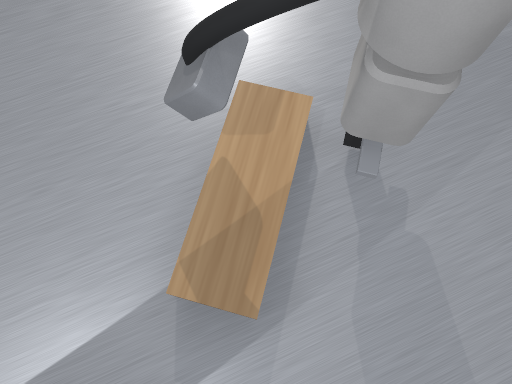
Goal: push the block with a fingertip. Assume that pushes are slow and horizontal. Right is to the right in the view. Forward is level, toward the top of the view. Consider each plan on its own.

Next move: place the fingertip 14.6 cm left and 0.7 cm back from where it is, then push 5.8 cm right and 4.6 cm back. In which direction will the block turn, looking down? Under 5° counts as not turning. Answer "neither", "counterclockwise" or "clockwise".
neither

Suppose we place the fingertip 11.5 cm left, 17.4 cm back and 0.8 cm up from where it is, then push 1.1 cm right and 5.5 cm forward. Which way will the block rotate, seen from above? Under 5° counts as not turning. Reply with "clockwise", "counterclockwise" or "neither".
neither

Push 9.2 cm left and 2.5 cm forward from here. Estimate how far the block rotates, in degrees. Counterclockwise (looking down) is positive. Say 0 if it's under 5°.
32

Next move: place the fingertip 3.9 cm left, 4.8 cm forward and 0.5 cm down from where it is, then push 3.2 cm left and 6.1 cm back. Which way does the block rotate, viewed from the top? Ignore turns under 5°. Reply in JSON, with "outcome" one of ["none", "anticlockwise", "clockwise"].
{"outcome": "none"}

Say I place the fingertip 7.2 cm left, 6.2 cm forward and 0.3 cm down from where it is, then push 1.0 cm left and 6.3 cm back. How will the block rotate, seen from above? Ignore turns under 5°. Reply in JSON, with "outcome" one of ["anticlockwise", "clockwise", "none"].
{"outcome": "none"}

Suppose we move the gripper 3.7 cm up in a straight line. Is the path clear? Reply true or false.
true

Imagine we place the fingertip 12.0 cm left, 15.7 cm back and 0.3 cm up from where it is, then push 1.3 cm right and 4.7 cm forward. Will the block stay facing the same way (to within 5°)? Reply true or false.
true

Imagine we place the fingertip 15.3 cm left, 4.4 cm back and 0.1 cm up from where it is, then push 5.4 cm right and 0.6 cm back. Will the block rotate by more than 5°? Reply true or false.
false
